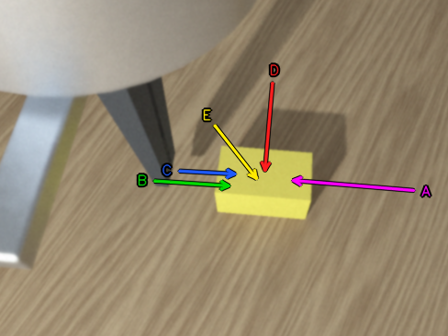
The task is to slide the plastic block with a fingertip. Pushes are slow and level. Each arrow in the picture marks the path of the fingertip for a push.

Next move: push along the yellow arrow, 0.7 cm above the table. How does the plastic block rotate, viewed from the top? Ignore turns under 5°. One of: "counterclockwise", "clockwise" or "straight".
counterclockwise
